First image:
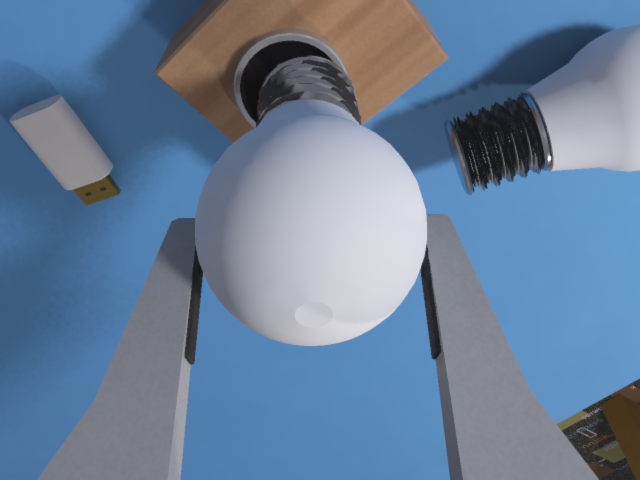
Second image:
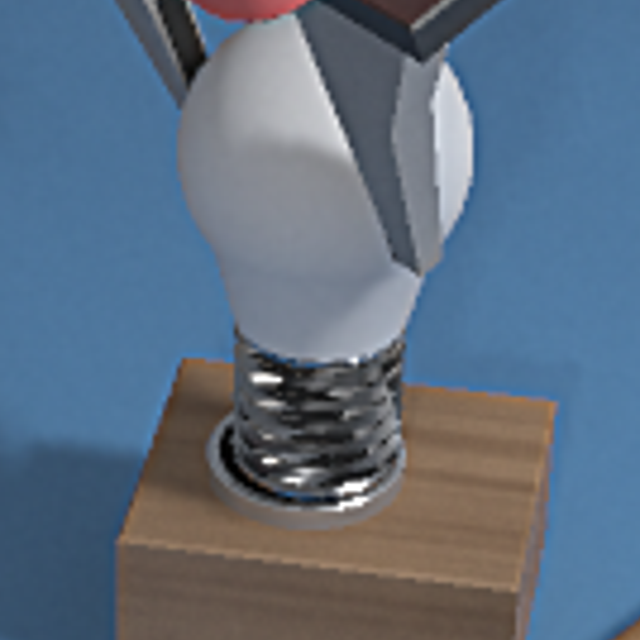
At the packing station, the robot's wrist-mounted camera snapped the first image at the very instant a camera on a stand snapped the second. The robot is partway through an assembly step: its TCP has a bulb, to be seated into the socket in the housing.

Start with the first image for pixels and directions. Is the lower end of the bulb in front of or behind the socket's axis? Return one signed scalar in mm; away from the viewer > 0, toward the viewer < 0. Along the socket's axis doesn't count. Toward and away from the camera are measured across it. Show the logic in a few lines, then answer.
The first image: leading end at (307, 101), socket at (291, 91)
The second image: leading end at (316, 453), socket at (306, 449)
Let g be the gap along the axis, d the offset away from the first image's camera, and s the offset to the right in the first image
s ≈ 4.3 mm
In the first image it looks 2.2 mm out along the axis: 0.42 g + 0.91 d - 0.03 s = 2.2
In the second image it looks -0.6 mm out along the axis: 0.81 g - 0.37 d - 0.46 s = -0.6
Solving: g = 2.4 mm, d = 1.5 mm
Final answer: +1.5

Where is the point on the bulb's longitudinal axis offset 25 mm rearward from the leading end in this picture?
(309, 150)

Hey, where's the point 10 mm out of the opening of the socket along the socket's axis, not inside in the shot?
(291, 109)

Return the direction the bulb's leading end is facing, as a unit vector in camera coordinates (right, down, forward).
[-0.03, -0.64, 0.77]

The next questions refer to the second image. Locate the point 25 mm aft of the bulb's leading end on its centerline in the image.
(320, 317)

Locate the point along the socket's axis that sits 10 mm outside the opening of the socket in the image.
(307, 396)

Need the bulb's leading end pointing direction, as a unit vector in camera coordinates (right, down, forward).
[-0.02, 0.78, 0.63]

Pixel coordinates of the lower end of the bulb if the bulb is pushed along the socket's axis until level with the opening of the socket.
(315, 466)

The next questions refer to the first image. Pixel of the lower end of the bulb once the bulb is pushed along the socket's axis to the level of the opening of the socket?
(307, 96)

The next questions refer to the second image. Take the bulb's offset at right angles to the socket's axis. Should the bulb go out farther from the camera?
Yes

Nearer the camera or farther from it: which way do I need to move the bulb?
Farther from it.
